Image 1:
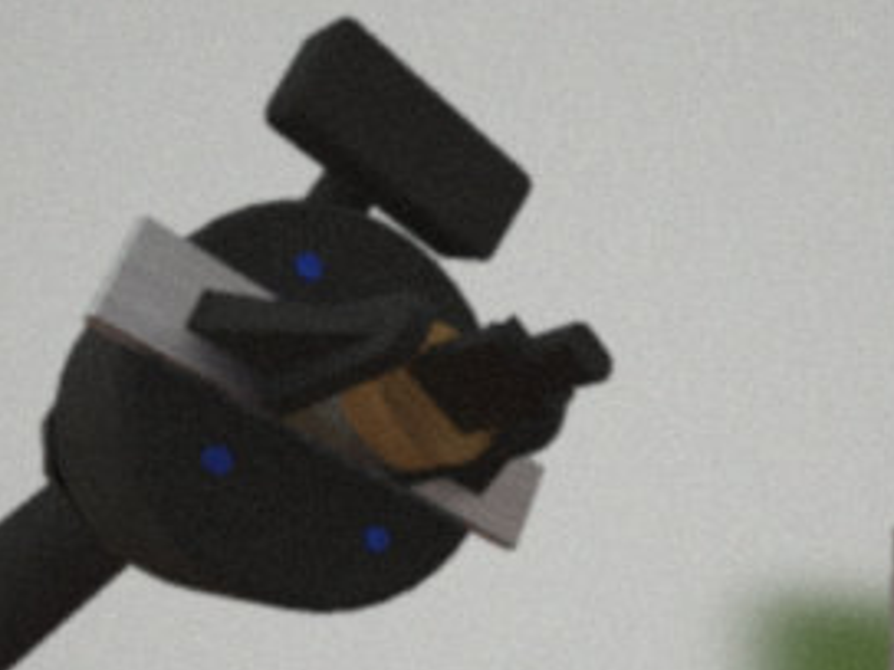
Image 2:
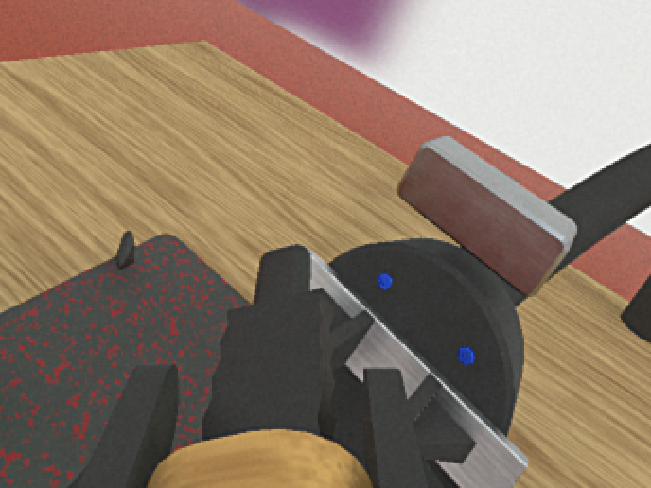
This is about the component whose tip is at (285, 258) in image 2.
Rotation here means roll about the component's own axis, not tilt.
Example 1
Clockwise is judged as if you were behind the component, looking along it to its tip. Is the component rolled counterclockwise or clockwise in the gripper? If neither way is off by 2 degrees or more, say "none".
Counterclockwise
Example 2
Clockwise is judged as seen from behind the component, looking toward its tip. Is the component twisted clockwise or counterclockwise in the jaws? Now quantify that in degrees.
19 degrees counterclockwise
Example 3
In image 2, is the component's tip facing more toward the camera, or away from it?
Away
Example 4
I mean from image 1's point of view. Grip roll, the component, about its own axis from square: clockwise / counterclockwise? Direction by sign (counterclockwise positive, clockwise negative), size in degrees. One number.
-19
